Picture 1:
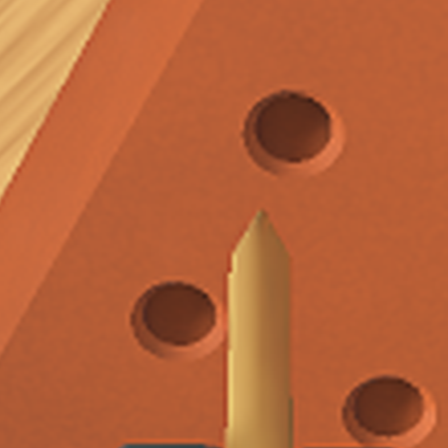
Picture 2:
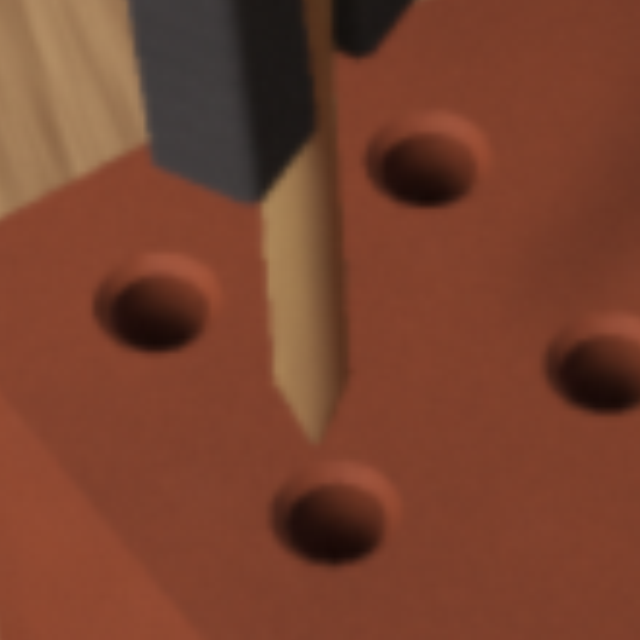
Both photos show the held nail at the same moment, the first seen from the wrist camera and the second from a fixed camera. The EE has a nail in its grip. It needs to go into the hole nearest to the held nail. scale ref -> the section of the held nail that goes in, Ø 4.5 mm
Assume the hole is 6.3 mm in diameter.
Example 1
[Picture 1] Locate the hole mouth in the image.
[293, 134]

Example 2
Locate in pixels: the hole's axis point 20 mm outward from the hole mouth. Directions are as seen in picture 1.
[295, 264]

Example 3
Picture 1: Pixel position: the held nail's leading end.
[261, 213]

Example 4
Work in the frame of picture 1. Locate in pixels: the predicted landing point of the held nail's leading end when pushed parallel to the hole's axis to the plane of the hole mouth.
[262, 145]

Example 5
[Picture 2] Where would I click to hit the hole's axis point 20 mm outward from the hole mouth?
[310, 308]

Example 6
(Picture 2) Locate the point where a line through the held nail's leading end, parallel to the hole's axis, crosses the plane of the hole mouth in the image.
[330, 549]

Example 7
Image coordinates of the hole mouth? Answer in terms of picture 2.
[335, 513]

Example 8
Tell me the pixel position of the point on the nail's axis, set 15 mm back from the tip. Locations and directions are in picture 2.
[307, 284]

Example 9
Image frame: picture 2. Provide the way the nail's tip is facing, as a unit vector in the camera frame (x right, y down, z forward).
[-0.05, 0.47, 0.88]

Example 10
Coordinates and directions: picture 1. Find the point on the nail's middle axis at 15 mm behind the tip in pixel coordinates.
[260, 327]

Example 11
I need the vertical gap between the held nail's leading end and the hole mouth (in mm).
10.9

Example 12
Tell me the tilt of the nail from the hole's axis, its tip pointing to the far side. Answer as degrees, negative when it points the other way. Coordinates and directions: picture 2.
1.3

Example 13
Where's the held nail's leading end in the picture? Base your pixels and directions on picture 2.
[316, 440]

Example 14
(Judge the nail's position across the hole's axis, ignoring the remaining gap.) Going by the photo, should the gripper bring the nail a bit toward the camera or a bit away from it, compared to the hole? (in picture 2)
A bit away from the camera, 2.7 mm.
